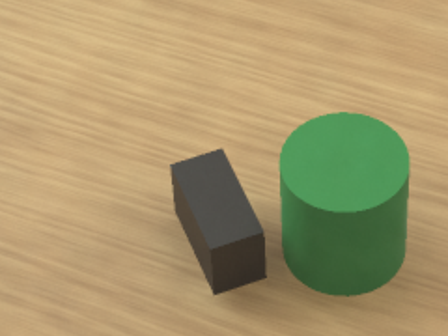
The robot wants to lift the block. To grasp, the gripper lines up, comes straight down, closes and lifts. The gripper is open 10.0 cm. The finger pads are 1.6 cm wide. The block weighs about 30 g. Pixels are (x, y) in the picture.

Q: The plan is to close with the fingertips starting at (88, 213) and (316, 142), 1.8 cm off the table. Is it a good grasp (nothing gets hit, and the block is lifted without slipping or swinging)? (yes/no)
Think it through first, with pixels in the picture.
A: Way in: clear.
The fingers overlap it by 1.2 cm from their tips.
Width at the pads: 2.2 cm
Once gripped, the pads press on it head-on.
Weight: about 30 g
Center of mass: (218, 221), 2.0 cm horizontally from the middle of where it's gripped
The pads can hold that.
Answer: yes
